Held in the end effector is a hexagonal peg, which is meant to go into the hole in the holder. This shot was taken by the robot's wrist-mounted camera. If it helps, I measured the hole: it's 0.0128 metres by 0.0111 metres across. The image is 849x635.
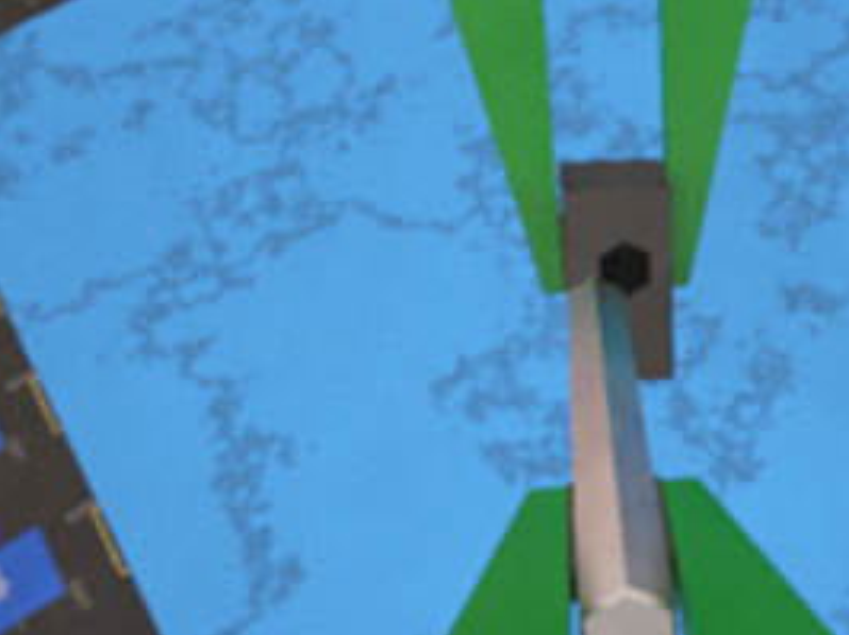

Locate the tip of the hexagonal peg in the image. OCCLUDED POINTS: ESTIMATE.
x=594, y=304
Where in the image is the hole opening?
x=625, y=269
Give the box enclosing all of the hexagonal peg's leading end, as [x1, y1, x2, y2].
[570, 280, 619, 328]
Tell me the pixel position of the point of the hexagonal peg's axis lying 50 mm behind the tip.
x=608, y=434
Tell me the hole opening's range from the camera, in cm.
20.4 cm
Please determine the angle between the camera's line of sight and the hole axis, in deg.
18°
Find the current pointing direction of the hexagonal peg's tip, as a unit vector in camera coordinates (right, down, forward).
[-0.10, -0.45, 0.89]
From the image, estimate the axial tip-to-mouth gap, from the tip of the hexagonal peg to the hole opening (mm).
24 mm
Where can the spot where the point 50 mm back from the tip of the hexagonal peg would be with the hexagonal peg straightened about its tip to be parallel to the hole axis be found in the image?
x=607, y=427
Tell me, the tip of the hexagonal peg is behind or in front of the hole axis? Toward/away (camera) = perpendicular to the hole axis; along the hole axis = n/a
In front
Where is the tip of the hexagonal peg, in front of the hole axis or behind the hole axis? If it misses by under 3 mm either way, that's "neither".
neither
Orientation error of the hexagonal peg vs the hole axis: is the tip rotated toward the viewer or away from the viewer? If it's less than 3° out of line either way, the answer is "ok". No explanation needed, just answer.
ok
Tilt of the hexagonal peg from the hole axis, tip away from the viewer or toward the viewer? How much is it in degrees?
Toward, 1°
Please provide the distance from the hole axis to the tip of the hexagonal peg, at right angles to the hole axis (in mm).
7 mm
